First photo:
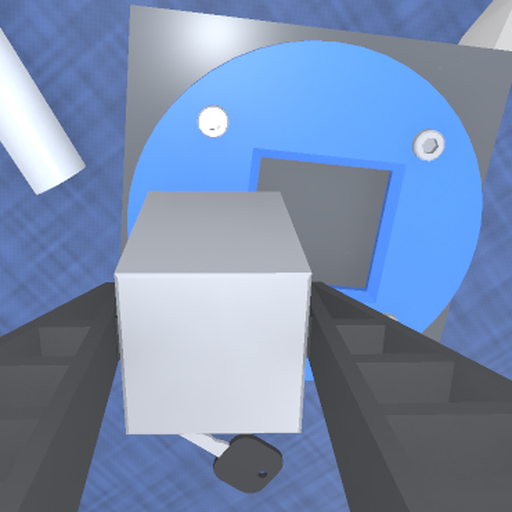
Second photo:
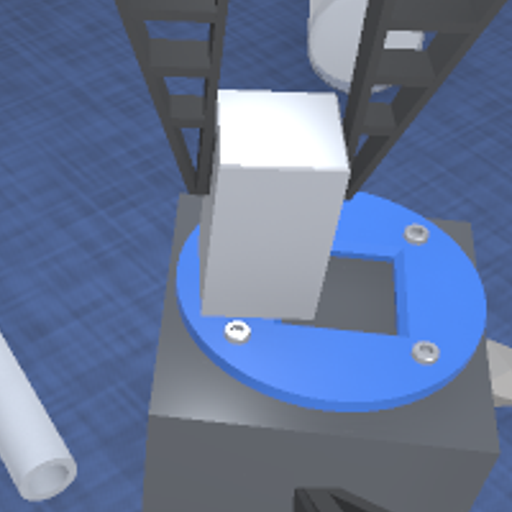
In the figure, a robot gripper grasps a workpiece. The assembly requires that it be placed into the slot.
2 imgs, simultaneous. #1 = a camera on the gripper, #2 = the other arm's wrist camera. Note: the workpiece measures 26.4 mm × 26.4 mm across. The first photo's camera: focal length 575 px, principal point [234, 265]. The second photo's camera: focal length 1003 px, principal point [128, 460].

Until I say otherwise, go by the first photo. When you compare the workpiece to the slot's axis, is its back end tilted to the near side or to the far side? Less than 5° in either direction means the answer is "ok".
ok
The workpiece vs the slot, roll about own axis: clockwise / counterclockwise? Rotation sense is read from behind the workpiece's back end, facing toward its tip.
counterclockwise
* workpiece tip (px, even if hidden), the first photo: [214, 251]
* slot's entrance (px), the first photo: [317, 230]
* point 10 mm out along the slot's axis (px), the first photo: [326, 246]
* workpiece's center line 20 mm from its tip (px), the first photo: [214, 292]
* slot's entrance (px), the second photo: [341, 283]
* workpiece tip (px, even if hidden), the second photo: [254, 280]
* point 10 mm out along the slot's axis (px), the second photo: [349, 252]
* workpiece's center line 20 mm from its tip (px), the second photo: [265, 214]
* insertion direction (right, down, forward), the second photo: [-0.03, 0.60, 0.80]
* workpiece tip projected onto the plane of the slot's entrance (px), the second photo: [252, 291]
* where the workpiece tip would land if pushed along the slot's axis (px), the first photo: [214, 246]
